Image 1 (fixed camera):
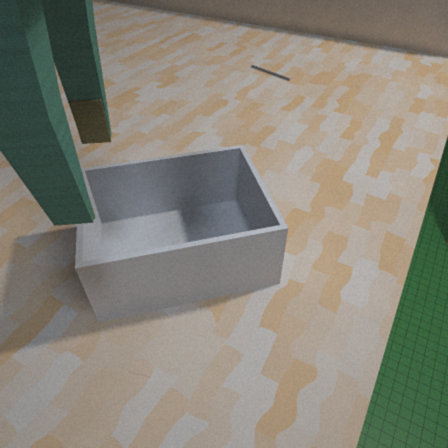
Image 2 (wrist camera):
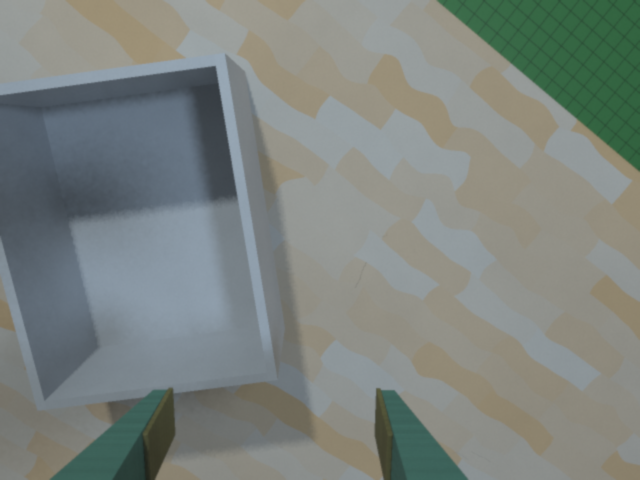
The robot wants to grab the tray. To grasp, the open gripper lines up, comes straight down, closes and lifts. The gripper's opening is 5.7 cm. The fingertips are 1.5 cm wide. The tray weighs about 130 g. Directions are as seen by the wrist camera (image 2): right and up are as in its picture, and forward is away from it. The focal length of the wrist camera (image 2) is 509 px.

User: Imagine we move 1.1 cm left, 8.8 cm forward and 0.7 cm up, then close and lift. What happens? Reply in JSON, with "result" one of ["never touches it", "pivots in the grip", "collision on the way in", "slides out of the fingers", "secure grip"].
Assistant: {"result": "secure grip"}

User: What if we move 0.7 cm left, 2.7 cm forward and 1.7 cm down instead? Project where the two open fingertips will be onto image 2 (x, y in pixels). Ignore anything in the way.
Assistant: [177, 433] and [346, 433]
